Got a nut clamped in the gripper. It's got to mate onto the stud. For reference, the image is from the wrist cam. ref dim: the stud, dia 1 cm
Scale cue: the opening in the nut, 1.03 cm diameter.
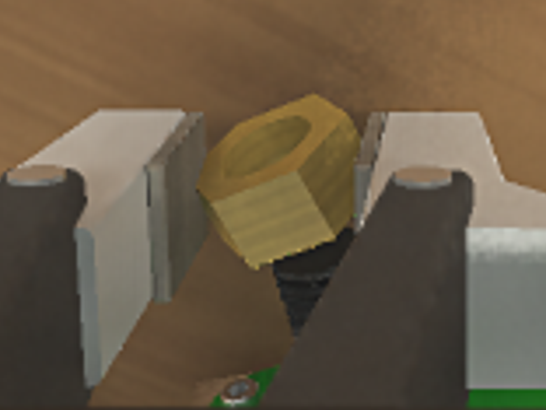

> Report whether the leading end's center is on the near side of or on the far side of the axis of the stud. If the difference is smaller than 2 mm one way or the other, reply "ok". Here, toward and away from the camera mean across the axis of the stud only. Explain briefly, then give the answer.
Leading end at [303, 212], stud at [314, 248]
Gap along the axis ≈ 4.6 mm
Pushed straight on, it lands at [314, 248]
Its miss has a component of 0.0 px to the near side
Scale that way ≈ 5.15 px/mm
Offset = 0.0 / 5.15 = 0.0 mm
Answer: ok
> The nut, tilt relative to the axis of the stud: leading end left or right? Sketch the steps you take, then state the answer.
Leading end at [303, 212]
10 mm back along its center line: [258, 134]
If it were straight, that would be at [278, 129]
The difference has a component of 21.2 px left
At about 10.1 px/mm, that's 21.2 / 10.1 = 2.1 mm
Its tail end leans asin(2.1 / 10) = 12° that way, so its leading end points right
Answer: Right
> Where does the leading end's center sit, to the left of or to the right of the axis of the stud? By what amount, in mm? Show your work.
Leading end at [303, 212], stud at [314, 248]
Gap along the axis ≈ 4.6 mm
Pushed straight on, it lands at [314, 248]
Its miss has a component of 0.1 px right
Scale that way ≈ 9.63 px/mm
Offset = 0.1 / 9.63 = 0.0 mm
Answer: 0.0 mm
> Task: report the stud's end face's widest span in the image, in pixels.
92 px
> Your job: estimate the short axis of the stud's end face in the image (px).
49 px
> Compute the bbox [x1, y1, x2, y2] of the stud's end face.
[269, 221, 358, 275]
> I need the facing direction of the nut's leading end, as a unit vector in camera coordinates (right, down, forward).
[0.41, 0.81, 0.43]
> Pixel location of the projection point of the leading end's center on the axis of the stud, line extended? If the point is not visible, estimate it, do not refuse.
[303, 212]
